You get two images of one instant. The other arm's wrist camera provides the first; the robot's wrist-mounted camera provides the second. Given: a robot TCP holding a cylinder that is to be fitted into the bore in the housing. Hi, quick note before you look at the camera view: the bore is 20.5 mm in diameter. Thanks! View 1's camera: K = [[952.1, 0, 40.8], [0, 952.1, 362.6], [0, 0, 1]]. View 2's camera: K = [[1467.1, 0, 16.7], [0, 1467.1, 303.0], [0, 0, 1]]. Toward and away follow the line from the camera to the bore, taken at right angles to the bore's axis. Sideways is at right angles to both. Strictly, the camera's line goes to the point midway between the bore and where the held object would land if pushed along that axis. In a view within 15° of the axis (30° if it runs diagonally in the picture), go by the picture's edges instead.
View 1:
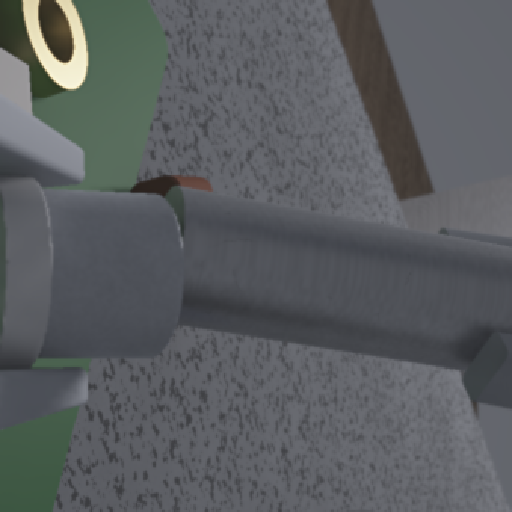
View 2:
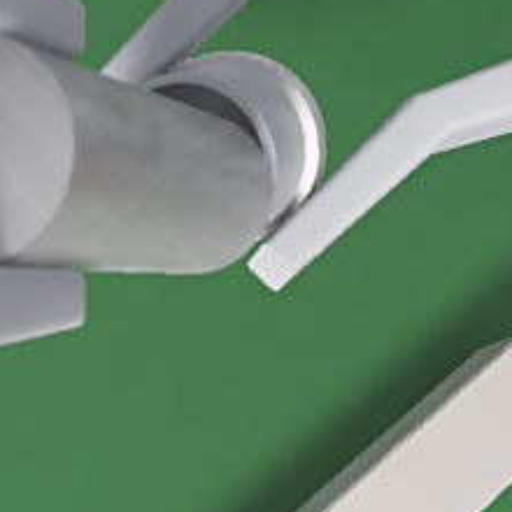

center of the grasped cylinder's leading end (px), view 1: [163, 253]
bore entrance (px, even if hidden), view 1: [152, 277]
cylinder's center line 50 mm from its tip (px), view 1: [484, 309]
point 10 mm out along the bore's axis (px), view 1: [217, 278]
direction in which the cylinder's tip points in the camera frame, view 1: [-0.98, -0.15, -0.14]
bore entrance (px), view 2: [182, 167]
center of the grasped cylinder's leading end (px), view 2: [193, 193]
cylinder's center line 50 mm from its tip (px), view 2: [27, 161]
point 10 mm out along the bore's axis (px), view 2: [158, 177]
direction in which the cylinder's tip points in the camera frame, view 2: [0.41, -0.01, 0.91]
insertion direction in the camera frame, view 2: [0.38, -0.20, 0.90]
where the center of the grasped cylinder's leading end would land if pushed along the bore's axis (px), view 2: [198, 191]
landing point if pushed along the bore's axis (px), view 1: [149, 253]
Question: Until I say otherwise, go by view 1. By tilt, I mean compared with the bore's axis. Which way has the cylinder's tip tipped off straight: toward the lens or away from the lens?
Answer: Away from the lens, by 8°.
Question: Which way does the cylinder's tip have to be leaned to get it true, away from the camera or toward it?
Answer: Toward
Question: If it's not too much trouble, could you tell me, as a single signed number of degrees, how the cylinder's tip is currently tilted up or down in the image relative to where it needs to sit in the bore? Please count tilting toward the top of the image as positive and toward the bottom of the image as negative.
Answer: +8°
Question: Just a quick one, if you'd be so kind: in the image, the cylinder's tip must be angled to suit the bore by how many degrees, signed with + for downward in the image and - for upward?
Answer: +8°
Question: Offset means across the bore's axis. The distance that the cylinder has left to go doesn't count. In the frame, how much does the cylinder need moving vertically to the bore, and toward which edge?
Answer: 3.3 mm, toward the bottom edge
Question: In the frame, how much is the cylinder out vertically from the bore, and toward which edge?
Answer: 3.3 mm, toward the top edge
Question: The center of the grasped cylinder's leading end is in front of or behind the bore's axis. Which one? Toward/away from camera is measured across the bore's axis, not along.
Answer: behind
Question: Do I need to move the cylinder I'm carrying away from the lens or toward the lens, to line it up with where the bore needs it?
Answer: I need to move it toward the lens.
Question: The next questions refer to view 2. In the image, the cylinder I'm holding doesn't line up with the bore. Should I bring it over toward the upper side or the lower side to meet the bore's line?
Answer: upper
